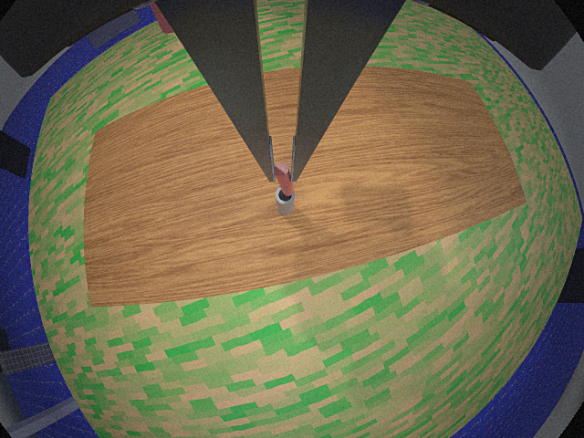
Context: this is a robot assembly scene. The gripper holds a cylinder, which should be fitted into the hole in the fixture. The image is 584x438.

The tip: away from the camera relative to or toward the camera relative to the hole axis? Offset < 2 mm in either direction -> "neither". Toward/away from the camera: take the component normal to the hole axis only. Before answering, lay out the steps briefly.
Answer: Tip at (288, 190), hole at (285, 194)
Gap along the axis ≈ 2.3 mm
Pushed straight in, it lands at (288, 191)
Its miss has a component of 3.4 px away from the camera
Scale that way ≈ 1.33 px/mm
Offset = 3.4 / 1.33 = 2.6 mm
=> away
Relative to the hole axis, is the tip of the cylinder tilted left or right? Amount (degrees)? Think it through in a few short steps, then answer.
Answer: Tip at (288, 190)
30 mm back along its center line: (282, 173)
If it were straight, that would be at (289, 173)
The difference has a component of 6.7 px left
At about 1.76 px/mm, that's 6.7 / 1.76 = 3.8 mm
Its back end leans asin(3.8 / 30) = 7° that way, so its tip points right
=> 7° right
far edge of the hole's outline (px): (285, 188)
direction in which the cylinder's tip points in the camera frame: [0.12, 0.19, 0.97]
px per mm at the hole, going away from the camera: 1.3
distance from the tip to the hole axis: 3.2 mm
